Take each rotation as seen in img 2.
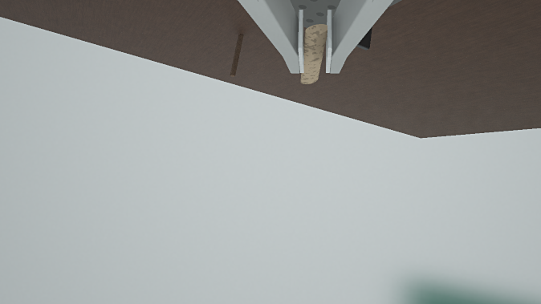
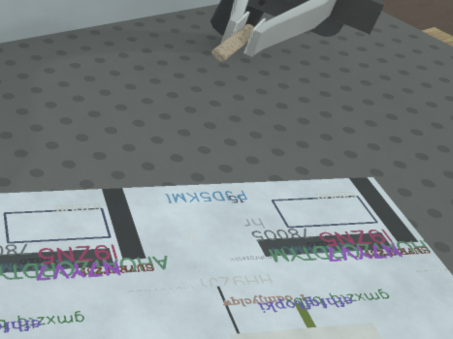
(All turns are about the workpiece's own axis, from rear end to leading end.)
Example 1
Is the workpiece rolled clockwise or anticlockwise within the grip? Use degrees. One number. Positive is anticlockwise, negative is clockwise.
-15
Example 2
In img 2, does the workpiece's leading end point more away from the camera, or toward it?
toward
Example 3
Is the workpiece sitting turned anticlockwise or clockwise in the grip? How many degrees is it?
clockwise, 15°
